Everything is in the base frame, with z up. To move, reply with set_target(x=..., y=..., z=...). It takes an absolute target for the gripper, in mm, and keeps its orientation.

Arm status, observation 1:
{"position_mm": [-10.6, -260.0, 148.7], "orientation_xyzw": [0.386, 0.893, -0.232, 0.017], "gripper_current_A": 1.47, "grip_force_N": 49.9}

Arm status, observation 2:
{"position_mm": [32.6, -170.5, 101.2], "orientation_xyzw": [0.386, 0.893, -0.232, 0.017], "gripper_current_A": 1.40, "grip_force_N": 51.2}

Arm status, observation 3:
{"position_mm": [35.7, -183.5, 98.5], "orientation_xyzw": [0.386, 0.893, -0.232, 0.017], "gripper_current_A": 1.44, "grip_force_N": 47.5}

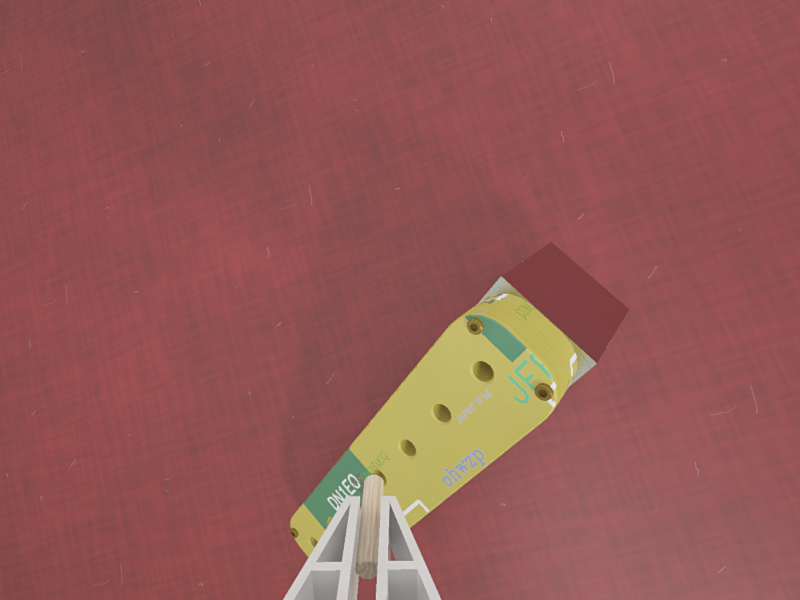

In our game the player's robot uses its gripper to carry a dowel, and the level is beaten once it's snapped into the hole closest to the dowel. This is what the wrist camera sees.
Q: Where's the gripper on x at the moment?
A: 35.7 mm
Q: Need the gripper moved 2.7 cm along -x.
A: set_target(x=8.7, y=-183.5, z=98.5)
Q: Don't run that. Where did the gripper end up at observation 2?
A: [32.6, -170.5, 101.2]
